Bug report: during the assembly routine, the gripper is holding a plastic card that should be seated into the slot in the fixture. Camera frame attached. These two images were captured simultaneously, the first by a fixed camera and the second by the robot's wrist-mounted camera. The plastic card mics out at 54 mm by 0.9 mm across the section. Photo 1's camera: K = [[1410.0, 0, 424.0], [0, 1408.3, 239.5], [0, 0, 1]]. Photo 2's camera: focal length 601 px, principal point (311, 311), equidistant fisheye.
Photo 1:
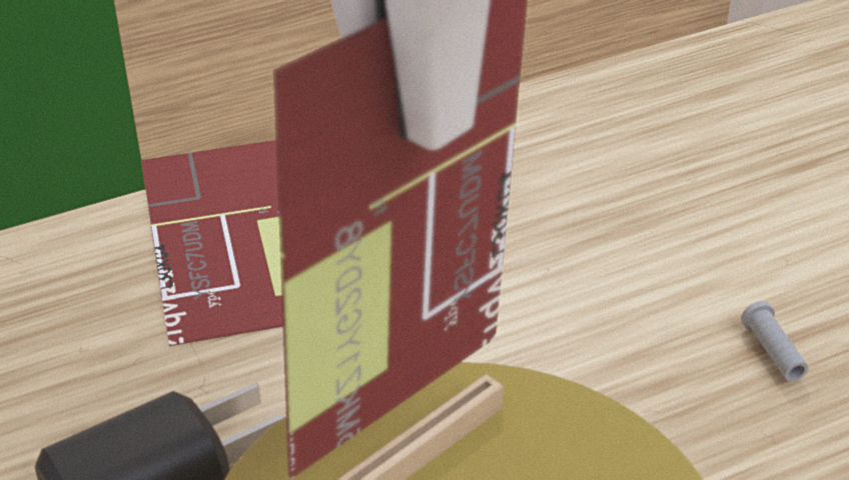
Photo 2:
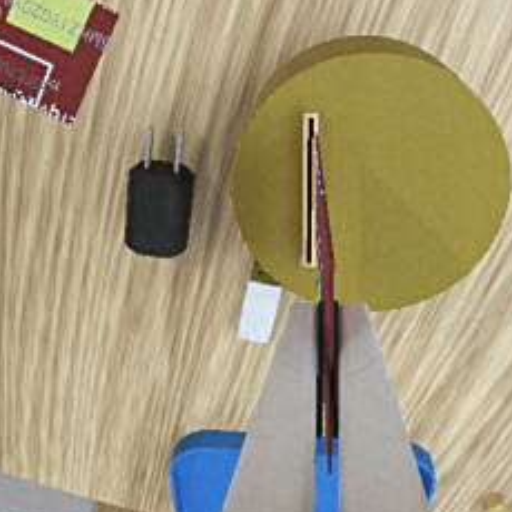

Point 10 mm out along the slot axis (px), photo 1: (391, 417)
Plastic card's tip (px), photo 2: (316, 213)
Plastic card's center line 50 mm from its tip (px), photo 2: (323, 291)
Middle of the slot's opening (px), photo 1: (392, 451)
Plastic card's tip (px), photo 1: (397, 404)
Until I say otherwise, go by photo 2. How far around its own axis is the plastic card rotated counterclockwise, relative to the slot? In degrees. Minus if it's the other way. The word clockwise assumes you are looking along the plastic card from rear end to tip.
1
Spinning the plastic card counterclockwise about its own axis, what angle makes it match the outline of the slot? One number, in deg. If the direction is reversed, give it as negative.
-1
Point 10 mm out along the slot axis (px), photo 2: (309, 206)
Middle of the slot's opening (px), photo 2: (309, 194)
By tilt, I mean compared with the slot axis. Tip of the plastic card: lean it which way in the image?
Right
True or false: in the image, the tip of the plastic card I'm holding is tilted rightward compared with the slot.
False
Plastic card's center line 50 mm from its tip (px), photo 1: (405, 195)
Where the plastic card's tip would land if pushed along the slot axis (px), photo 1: (399, 458)
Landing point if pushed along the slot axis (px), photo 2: (316, 195)
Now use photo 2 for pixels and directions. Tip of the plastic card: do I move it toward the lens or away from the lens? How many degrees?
Toward the lens, 2°
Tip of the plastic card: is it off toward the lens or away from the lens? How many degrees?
Away from the lens, 2°
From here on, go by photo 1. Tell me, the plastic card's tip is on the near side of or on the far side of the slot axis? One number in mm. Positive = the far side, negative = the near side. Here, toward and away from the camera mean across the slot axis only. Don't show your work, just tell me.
-1.8
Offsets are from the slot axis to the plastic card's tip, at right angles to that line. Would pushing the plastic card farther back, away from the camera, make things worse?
No
